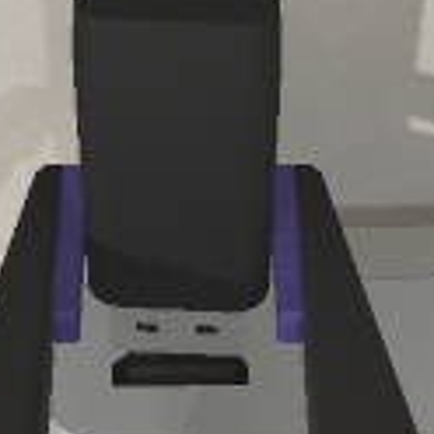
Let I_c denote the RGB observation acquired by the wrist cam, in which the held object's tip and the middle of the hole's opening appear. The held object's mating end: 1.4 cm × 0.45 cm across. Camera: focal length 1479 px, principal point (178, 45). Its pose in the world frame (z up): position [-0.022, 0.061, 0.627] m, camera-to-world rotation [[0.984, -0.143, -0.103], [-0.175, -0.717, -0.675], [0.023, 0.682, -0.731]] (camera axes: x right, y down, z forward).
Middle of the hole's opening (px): (179, 366)
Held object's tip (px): (179, 336)
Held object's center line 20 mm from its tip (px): (178, 207)
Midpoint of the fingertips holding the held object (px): (178, 176)
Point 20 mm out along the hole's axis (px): (180, 245)
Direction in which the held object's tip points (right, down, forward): [0.00, 0.75, 0.66]
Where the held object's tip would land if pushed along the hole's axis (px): (179, 354)
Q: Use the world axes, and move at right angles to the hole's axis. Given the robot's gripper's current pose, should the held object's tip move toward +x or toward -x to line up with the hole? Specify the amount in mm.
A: 0.1 mm +x
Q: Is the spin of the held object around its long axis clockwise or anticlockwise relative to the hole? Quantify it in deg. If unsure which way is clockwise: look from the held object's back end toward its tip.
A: 4.9° clockwise
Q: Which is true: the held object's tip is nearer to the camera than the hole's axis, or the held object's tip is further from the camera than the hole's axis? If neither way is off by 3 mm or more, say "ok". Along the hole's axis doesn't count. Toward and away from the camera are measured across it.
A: ok
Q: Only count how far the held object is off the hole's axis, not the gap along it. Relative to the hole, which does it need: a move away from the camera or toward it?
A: toward
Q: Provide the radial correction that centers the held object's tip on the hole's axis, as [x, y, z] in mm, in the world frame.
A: [0.1, 0.0, 1.5]
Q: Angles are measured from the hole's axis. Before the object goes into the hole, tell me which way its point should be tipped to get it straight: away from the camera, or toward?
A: Away
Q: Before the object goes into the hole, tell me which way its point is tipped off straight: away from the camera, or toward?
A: Toward
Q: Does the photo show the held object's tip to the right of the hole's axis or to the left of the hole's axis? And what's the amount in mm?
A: 0.1 mm left
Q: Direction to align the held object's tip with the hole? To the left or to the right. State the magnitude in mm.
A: 0.1 mm right
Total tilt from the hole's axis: 1.6°
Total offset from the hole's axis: 1.5 mm
